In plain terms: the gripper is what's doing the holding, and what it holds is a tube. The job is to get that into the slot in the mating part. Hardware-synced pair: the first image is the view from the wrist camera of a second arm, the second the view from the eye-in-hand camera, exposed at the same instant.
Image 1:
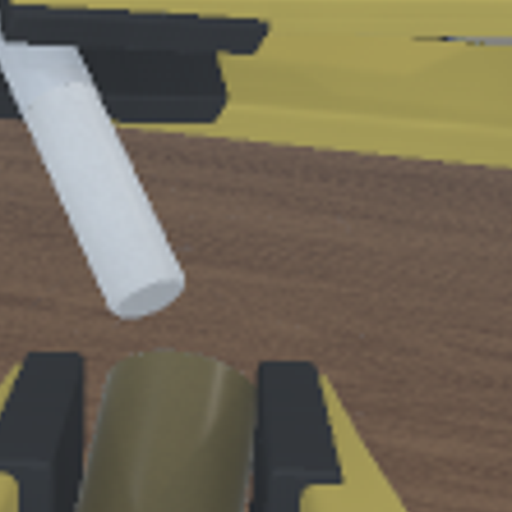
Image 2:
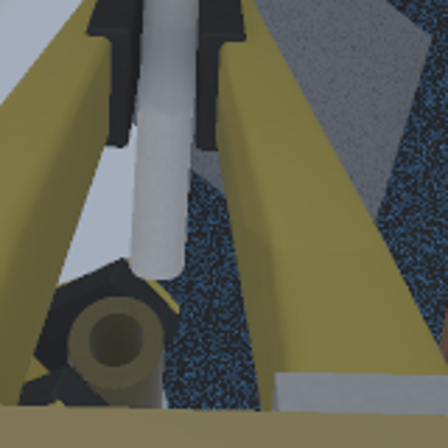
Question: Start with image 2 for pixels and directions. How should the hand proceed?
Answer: Swing the tube's rear end 3° to the left and 34° nearer to the camera, pivoting on its tip. Move the tube 7.5 mm to the left and 4.3 mm nearer to the camera. Then slide it straight in.

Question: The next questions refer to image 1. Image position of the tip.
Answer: [150, 299]

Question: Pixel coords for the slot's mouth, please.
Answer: [184, 390]

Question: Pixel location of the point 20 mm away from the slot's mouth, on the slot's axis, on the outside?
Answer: [211, 252]

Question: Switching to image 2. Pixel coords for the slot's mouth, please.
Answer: [116, 339]

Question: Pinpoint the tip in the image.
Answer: [156, 270]

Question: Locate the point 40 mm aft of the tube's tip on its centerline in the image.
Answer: [168, 54]

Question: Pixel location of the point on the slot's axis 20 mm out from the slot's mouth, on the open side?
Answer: [114, 278]

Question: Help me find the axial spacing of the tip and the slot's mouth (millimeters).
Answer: 15.3 mm

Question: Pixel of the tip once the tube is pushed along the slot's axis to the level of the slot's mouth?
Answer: [155, 316]

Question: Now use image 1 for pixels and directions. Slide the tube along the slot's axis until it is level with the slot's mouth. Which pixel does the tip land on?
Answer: [126, 404]

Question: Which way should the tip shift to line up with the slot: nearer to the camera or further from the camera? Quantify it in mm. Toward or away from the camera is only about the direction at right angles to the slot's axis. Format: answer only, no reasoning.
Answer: Nearer, 6.0 mm

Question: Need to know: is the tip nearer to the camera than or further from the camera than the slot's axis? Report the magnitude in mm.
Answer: Further, 6.0 mm

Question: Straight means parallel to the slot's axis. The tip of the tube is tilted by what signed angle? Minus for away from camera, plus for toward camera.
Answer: -7°

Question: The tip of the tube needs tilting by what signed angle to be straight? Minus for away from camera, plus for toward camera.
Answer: +7°
